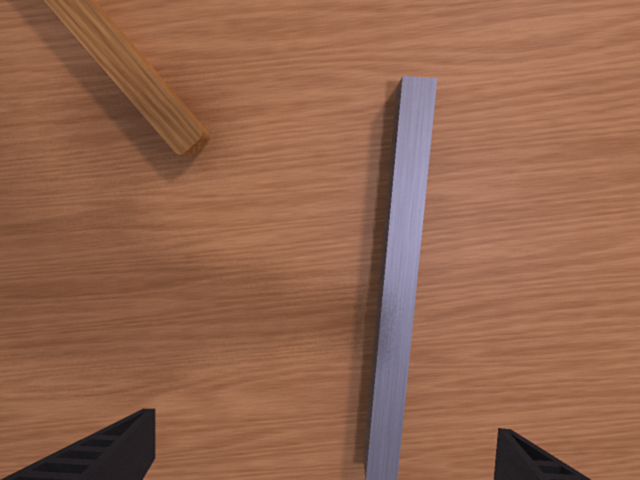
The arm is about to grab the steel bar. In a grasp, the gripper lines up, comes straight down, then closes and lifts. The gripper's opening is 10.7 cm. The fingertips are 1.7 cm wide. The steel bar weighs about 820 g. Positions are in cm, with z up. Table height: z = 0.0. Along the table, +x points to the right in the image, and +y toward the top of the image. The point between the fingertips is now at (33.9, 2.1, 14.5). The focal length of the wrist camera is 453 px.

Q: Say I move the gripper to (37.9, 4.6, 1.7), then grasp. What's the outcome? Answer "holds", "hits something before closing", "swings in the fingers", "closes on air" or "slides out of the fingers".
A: holds
